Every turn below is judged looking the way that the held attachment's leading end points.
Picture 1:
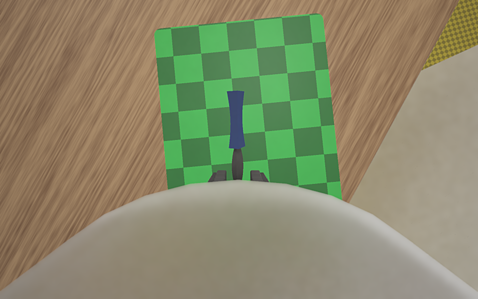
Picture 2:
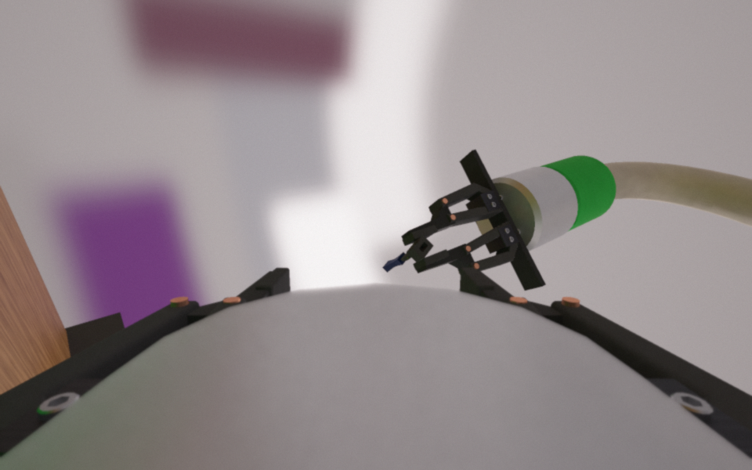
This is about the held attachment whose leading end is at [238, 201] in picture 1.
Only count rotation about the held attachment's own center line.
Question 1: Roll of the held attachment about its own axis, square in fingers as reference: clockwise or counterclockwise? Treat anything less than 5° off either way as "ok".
Clockwise
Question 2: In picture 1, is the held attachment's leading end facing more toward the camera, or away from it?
Away
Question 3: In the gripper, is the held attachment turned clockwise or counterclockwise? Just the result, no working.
Clockwise
